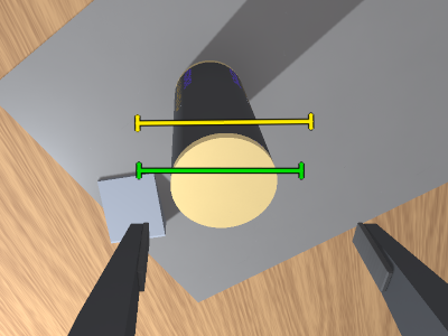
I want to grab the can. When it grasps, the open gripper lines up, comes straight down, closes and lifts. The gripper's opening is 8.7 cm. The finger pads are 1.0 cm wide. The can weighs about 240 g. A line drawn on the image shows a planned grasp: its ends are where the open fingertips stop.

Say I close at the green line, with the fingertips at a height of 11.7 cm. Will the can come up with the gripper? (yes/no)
yes
